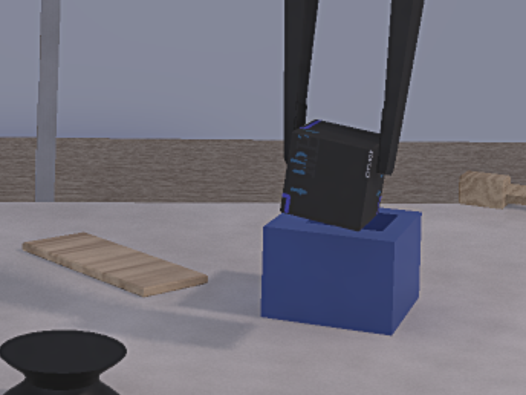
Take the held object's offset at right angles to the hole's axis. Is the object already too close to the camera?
Yes

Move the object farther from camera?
Yes

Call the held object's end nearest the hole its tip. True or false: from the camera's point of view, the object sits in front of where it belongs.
True

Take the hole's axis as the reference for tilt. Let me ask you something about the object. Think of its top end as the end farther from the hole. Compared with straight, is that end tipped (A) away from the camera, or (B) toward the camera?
B

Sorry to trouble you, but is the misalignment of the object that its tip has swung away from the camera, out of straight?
Yes

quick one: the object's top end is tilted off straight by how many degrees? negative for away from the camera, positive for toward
+2°

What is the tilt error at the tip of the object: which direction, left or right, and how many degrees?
Left, 7°

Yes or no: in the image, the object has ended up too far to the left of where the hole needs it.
Yes

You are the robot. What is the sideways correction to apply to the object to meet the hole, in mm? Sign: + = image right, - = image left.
+7.5 mm
